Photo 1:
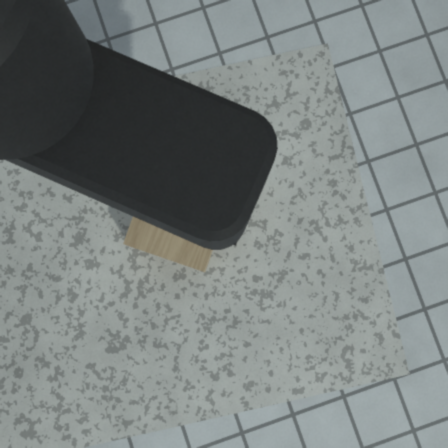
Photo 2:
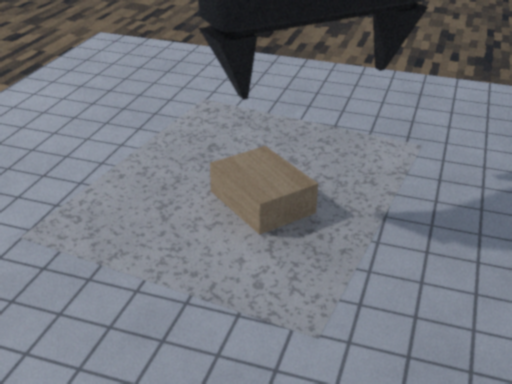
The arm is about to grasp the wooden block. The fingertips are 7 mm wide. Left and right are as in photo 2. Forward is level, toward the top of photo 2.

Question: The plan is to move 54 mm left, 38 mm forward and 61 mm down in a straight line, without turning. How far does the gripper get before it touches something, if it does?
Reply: All the way
